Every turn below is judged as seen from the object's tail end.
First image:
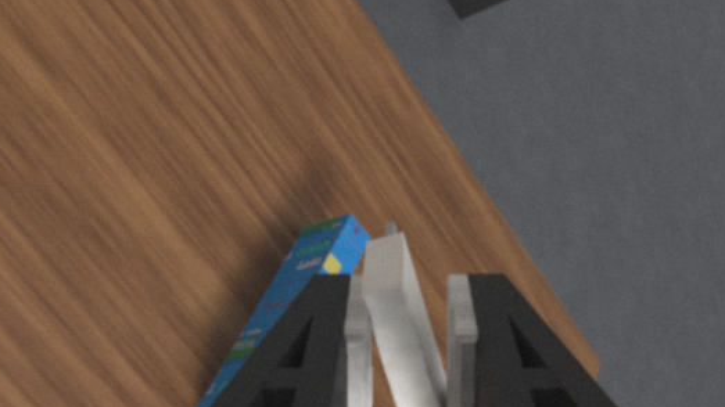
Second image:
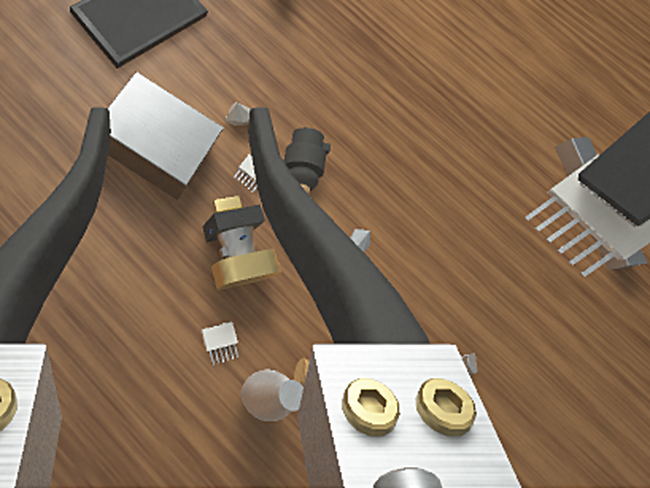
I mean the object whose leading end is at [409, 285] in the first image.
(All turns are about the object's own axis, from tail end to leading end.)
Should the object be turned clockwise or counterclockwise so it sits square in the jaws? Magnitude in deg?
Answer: Clockwise, 16 deg
